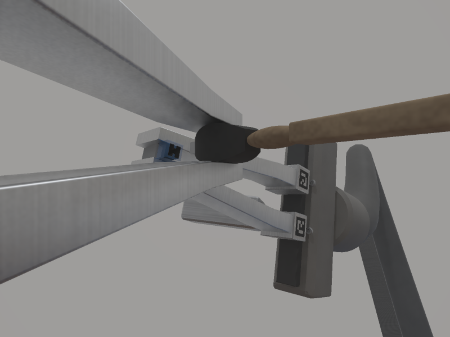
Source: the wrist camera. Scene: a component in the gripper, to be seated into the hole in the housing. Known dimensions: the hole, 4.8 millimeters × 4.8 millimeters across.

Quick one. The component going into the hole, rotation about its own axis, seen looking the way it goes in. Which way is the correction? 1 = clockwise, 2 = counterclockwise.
1
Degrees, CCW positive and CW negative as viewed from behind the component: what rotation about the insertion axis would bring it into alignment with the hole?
-15°
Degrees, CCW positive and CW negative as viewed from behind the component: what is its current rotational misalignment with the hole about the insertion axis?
15°
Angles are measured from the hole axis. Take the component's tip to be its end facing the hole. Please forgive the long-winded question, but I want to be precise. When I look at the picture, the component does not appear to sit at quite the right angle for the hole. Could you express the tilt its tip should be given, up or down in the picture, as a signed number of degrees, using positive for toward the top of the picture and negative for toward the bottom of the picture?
-4°
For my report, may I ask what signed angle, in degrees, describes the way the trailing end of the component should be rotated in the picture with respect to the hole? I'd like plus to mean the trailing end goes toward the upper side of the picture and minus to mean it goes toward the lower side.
+4°
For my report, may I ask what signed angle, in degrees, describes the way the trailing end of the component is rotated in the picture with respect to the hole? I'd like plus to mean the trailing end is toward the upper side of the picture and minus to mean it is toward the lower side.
-4°
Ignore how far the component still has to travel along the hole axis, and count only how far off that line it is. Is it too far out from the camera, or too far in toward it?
Too far out from the camera, 1.1 mm.
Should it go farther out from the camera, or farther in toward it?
Farther in toward the camera, 1.1 mm.
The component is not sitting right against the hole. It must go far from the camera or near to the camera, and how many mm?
Near to the camera, by 1.1 mm.
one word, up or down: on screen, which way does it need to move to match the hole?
up
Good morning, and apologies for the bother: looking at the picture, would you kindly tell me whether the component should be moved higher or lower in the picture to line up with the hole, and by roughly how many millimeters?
Higher, by 1.1 mm
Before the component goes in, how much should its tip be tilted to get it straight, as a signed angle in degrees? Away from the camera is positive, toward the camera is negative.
-3°
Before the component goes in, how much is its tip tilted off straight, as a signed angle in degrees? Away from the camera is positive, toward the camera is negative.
+3°
